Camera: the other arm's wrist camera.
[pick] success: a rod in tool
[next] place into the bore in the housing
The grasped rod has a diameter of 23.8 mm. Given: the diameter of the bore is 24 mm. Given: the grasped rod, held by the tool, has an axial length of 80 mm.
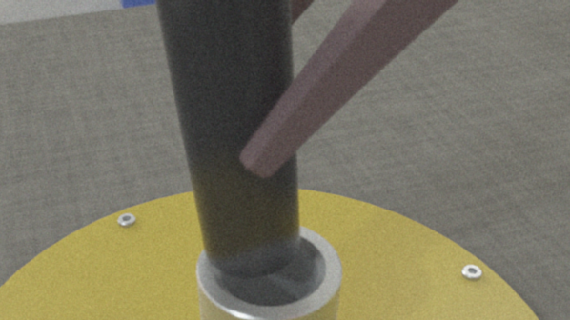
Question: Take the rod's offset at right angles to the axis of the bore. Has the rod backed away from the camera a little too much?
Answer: Yes

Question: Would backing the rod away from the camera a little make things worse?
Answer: Yes

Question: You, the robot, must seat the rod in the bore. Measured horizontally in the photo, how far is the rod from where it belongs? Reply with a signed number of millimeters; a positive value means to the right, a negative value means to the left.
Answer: -4.2 mm

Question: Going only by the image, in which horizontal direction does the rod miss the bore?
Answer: Leftward

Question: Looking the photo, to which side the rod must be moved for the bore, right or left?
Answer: Right

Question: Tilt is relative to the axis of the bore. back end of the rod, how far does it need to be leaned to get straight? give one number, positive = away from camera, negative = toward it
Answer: +4°

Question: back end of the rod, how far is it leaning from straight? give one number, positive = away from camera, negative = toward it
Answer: -4°

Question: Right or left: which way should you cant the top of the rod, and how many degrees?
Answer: Right, 4 degrees

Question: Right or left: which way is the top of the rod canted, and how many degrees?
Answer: Left, 4 degrees

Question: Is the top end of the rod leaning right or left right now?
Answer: Left
